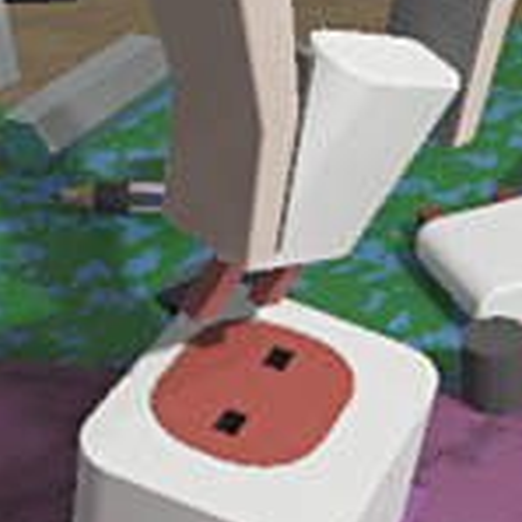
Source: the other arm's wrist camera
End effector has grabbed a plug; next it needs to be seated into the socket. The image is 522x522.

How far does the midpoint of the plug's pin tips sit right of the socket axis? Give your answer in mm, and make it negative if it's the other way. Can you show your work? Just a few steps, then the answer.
Tip at (229, 308), socket at (255, 389)
Gap along the axis ≈ 23.2 mm
Pushed straight in, it lands at (215, 403)
Its miss has a component of 37.2 px left
Scale that way ≈ 5.29 px/mm
Offset = 37.2 / 5.29 = 7.0 mm
Answer: -7.0
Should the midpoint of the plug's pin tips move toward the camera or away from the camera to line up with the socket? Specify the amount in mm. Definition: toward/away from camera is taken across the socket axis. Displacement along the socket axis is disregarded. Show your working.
Tip at (229, 308), socket at (255, 389)
Gap along the axis ≈ 23.2 mm
Pushed straight in, it lands at (215, 403)
Its miss has a component of 20.1 px toward the camera
Scale that way ≈ 3.44 px/mm
Offset = 20.1 / 3.44 = 5.8 mm
Answer: Away, 5.8 mm
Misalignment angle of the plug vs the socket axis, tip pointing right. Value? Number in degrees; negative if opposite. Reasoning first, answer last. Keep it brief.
Tip at (229, 308)
50 mm back along its center line: (376, 81)
If it were straight, that would be at (265, 66)
The difference has a component of 113.2 px right
At about 6.12 px/mm, that's 113.2 / 6.12 = 18.5 mm
Its back end leans asin(18.5 / 50) = 22° that way, so its tip points left
Answer: -22
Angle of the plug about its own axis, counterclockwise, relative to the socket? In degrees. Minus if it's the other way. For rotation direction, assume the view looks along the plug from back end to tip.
-15
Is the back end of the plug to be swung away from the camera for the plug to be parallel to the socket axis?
No
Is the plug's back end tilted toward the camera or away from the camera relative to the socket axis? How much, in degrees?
Away, 13°
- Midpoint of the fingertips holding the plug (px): (328, 173)
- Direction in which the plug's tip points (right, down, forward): [-0.56, 0.74, 0.37]
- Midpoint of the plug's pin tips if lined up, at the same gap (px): (271, 295)
